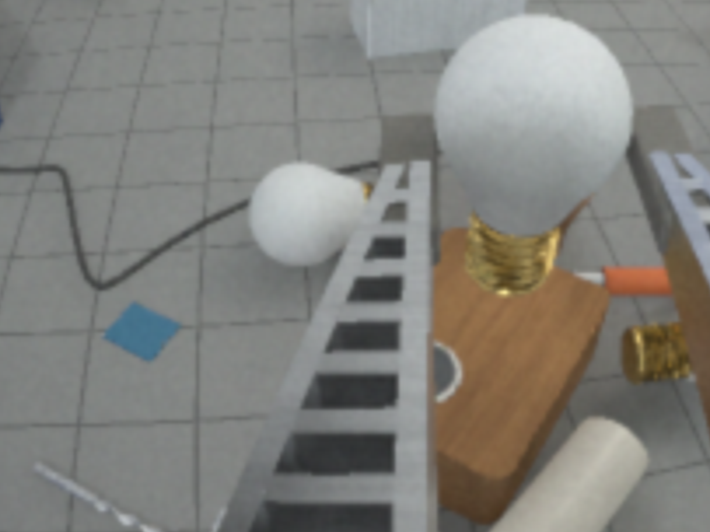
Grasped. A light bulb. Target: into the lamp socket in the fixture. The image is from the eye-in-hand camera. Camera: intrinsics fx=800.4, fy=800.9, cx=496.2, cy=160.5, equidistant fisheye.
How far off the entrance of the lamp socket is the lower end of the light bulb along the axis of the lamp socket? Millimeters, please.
49.5 mm
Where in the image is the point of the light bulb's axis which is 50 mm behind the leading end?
(544, 47)
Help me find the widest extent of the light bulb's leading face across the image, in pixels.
78 px
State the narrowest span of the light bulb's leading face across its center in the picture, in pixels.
56 px
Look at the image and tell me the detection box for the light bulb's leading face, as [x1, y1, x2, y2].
[468, 238, 545, 296]
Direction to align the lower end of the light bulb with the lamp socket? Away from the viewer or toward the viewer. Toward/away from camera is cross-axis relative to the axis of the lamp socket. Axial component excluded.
away
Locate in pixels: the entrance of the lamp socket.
(419, 369)
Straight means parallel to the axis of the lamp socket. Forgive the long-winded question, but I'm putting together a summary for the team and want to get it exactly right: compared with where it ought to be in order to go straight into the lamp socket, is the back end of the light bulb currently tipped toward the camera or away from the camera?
Toward
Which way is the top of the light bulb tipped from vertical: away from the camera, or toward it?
toward
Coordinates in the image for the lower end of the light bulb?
(507, 266)
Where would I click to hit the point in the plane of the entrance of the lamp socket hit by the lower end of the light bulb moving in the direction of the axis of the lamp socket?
(483, 410)
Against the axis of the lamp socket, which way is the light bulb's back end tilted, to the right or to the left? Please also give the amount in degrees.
0°
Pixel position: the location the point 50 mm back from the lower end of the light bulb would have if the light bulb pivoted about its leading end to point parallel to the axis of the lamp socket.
(543, 42)
